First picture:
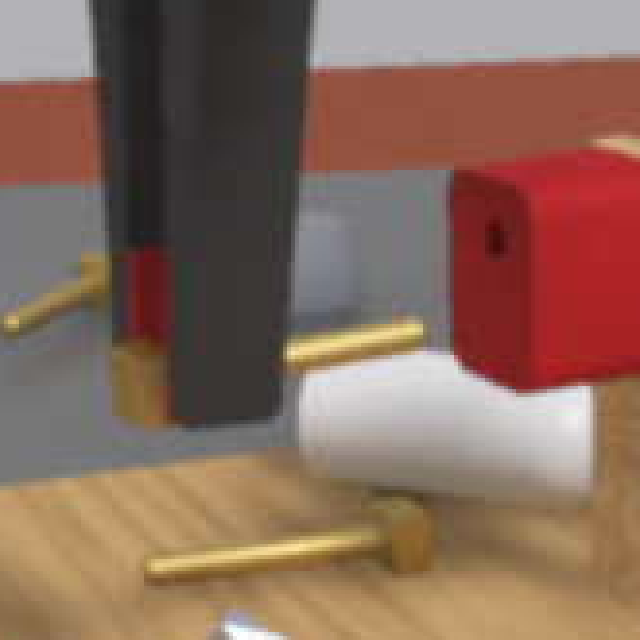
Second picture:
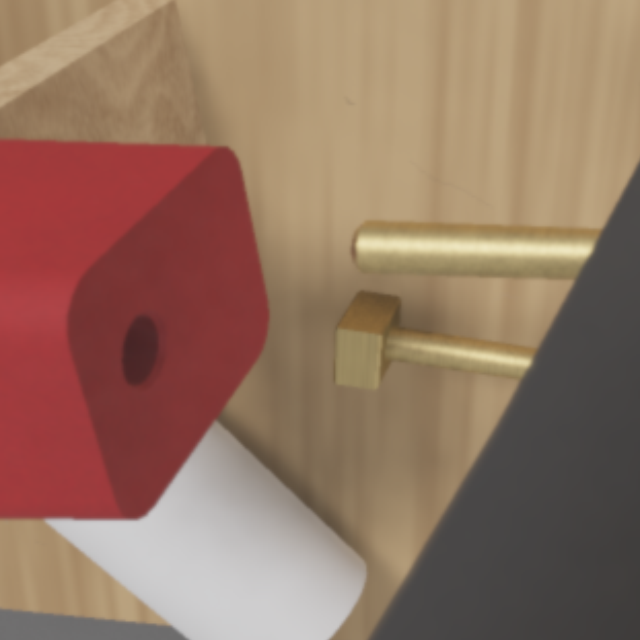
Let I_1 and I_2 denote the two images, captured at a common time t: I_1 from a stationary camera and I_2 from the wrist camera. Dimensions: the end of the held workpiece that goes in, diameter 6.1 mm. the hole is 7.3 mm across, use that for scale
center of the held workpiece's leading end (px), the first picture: [419, 333]
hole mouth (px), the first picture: [494, 238]
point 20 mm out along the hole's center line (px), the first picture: [391, 254]
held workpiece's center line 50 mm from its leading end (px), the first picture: [149, 384]
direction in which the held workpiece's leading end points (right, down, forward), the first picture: [0.90, -0.21, 0.38]
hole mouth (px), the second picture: [145, 350]
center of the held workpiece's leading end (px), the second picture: [357, 246]
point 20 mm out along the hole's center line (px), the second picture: [343, 354]
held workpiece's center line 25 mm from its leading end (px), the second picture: [581, 254]
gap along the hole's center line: 17.8 mm
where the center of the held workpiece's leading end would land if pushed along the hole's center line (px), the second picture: [194, 241]
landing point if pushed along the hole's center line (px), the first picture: [510, 318]

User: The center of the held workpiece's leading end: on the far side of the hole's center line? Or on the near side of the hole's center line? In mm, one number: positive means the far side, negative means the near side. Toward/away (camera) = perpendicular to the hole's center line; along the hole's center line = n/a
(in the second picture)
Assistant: +7.9

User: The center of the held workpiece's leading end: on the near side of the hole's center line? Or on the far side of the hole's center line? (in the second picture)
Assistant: far side

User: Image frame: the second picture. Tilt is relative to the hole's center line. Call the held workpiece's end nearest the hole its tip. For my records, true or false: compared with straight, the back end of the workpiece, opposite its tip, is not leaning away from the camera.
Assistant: False

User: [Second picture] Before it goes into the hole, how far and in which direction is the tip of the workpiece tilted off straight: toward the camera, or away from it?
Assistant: 2° toward the camera
